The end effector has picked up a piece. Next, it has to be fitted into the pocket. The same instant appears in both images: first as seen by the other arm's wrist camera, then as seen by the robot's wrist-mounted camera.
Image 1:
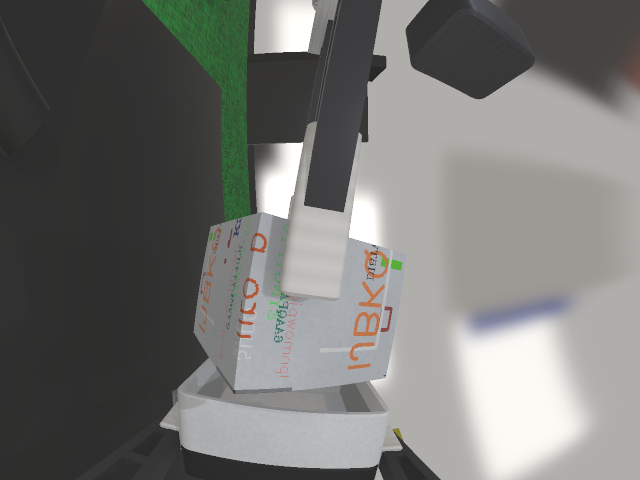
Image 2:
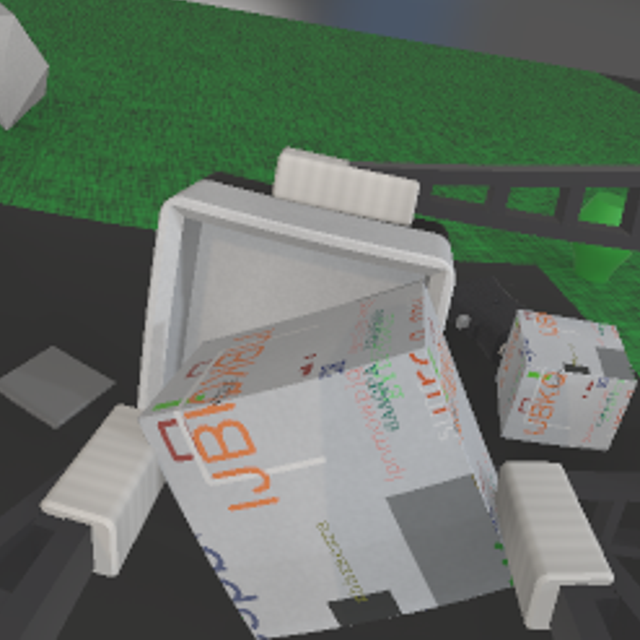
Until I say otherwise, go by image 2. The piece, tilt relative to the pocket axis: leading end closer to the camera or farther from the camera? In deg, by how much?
3° farther
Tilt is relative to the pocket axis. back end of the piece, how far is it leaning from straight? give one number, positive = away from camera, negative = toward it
-3°
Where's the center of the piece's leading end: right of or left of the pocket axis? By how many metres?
0.0118 m right
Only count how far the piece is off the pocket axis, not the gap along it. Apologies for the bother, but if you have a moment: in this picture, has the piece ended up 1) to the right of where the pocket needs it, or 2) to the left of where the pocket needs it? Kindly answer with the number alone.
1
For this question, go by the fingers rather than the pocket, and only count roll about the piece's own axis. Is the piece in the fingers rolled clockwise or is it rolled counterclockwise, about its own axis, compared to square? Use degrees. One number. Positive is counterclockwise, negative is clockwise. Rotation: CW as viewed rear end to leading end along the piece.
+27
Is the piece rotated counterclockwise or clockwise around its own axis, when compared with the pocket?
Counterclockwise
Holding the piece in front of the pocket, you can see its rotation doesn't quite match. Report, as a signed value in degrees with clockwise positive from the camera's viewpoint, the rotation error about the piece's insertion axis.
-31 degrees
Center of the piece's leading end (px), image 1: (280, 358)
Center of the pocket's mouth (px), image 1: (286, 372)
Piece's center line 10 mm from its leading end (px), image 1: (287, 315)
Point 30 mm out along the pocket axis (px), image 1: (297, 263)
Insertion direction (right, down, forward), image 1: [-0.11, 0.99, -0.11]
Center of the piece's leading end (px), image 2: (351, 415)
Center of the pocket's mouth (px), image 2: (282, 366)
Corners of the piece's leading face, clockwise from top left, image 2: (203, 341), (423, 279), (497, 475), (289, 528)
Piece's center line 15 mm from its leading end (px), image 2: (341, 464)
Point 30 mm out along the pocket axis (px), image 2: (238, 468)
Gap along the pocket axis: 0.0078 m
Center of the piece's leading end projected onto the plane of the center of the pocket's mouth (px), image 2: (355, 391)
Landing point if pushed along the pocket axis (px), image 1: (277, 388)
